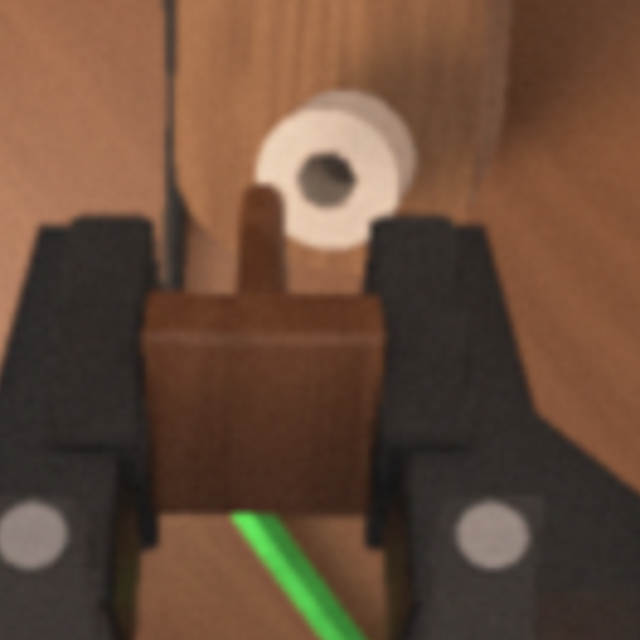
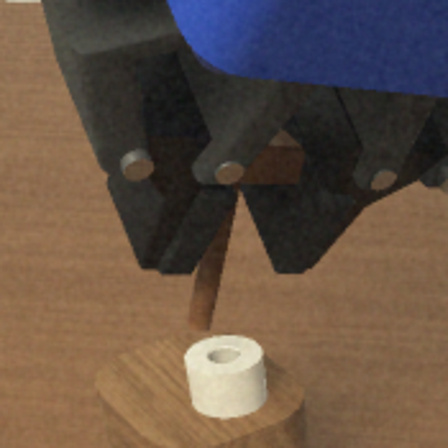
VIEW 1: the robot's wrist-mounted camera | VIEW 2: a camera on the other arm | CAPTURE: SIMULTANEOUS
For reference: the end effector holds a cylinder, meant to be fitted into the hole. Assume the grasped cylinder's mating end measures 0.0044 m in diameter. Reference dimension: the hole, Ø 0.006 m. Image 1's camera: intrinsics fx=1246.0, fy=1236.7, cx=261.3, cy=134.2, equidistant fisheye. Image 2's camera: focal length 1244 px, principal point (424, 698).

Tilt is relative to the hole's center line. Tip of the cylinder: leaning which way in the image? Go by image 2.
Left

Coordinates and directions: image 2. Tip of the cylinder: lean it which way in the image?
Right

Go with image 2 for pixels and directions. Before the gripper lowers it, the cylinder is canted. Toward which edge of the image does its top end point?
Right

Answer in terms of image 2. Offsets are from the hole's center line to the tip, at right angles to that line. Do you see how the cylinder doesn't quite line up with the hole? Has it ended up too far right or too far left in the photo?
It's ended up too far left.

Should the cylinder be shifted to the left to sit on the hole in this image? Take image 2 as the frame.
No

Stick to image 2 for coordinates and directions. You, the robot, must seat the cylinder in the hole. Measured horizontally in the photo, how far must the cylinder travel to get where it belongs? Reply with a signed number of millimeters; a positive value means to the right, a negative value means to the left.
+3.8 mm

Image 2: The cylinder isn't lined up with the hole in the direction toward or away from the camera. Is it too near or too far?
Too near
